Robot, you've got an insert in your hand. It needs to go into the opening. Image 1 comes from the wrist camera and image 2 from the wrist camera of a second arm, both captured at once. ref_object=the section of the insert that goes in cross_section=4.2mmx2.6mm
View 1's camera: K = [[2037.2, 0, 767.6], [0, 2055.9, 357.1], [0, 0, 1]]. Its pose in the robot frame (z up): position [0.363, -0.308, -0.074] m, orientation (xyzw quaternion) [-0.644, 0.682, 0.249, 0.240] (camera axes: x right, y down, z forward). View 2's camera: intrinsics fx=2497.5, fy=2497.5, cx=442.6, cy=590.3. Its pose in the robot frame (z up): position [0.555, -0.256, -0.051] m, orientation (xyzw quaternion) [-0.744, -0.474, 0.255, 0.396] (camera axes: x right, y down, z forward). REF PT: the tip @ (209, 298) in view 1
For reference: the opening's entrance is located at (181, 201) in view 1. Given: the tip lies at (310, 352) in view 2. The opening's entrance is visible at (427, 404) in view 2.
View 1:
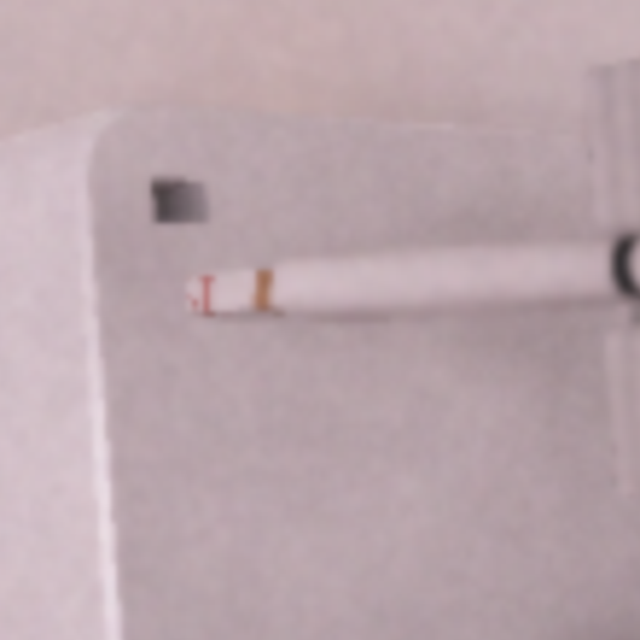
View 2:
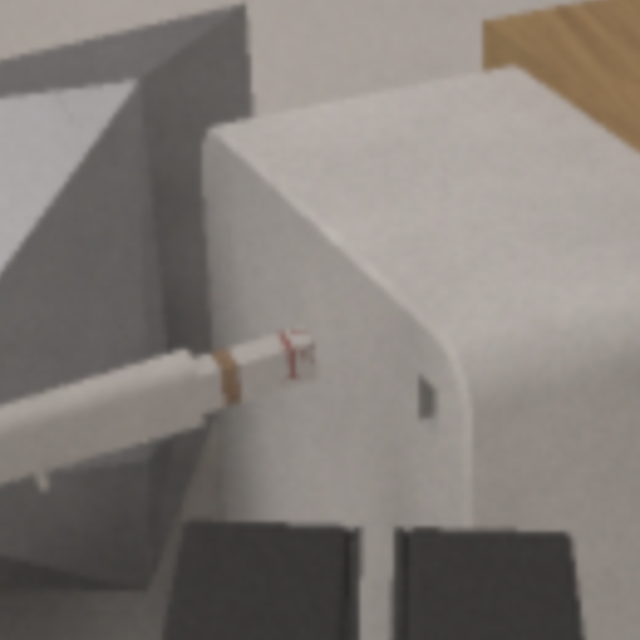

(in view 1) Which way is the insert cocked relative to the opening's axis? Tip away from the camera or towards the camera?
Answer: Towards
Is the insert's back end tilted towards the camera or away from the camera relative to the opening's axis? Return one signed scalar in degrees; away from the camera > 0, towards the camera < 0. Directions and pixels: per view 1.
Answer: 5
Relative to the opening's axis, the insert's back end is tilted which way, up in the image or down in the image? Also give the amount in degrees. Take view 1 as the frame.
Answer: Down, 4°
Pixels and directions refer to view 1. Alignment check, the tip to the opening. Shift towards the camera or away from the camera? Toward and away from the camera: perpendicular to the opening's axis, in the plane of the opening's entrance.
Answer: Away
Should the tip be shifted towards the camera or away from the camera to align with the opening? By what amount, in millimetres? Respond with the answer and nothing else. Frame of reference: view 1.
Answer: Away, 5 mm
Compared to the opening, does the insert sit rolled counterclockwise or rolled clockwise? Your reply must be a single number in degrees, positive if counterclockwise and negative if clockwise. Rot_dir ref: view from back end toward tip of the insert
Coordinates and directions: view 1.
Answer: -8
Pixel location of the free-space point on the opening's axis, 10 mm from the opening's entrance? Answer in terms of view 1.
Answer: (260, 183)
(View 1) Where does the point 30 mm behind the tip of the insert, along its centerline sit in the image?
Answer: (524, 277)
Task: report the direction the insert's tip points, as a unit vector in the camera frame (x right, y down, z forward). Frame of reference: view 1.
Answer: [-0.82, 0.03, 0.58]
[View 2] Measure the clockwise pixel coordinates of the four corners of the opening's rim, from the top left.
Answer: (418, 373), (435, 389), (435, 436), (419, 420)
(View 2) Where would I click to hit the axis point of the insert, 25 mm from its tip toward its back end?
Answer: (44, 432)
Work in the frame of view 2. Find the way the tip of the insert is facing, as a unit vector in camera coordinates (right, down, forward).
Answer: [0.91, -0.30, 0.28]
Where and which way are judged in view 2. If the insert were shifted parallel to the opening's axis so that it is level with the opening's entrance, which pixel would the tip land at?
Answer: (387, 333)
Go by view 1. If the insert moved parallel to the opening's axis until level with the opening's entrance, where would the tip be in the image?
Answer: (148, 309)
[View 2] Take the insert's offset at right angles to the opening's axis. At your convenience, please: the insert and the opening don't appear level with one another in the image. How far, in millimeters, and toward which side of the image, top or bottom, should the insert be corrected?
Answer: Toward the bottom, 7 mm
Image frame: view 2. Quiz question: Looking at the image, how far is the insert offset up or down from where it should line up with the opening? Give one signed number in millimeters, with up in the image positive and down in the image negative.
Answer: +7 mm
